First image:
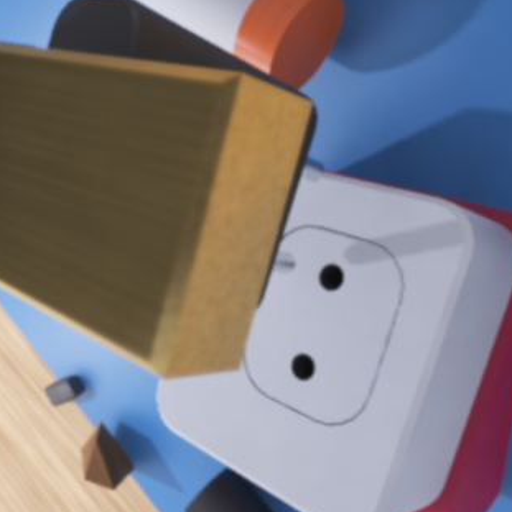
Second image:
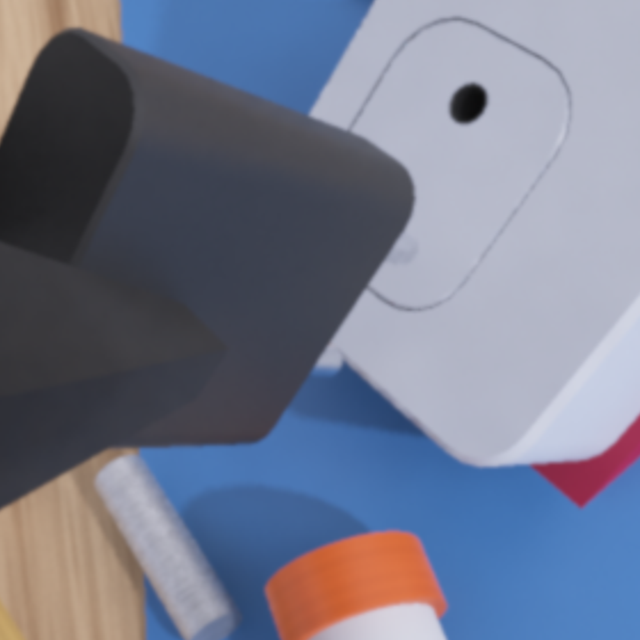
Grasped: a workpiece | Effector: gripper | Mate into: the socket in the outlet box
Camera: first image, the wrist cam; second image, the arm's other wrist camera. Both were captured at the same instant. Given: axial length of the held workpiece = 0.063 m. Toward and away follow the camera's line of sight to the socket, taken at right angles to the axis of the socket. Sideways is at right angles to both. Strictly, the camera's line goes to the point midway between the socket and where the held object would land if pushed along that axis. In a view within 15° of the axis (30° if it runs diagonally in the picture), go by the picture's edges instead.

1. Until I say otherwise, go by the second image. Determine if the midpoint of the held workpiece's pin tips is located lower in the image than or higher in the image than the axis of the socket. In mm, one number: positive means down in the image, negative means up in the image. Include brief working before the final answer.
Tip at [367, 307], socket at [427, 166]
Gap along the axis ≈ 5.1 mm
Pushed straight in, it lands at [386, 310]
Its miss has a component of 149.7 px down in the image
Scale that way ≈ 7.28 px/mm
Offset = 149.7 / 7.28 = 20.6 mm
Answer: 20.6
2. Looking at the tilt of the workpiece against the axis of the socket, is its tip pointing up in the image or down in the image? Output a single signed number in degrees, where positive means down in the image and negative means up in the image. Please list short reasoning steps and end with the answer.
Tip at [367, 307]
50 mm back along its center line: [106, 267]
If it were straight, that would be at [108, 264]
The difference has a component of 3.7 px down in the image
At about 9.75 px/mm, that's 3.7 / 9.75 = 0.4 mm
Its rear end leans asin(0.4 / 50) = 0° that way
Answer: 0
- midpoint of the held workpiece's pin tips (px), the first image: [301, 217]
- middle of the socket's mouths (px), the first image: [317, 322]
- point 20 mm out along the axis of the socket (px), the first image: [261, 319]
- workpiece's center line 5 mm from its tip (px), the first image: [288, 214]
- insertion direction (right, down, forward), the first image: [0.67, 0.10, 0.74]
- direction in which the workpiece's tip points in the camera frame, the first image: [0.67, 0.10, 0.74]
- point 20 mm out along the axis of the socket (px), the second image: [348, 135]
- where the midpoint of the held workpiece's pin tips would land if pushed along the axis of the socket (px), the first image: [314, 221]
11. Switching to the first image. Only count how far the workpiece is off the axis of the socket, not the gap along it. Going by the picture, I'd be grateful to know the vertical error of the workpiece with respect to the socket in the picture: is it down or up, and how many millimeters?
Up, 20.1 mm
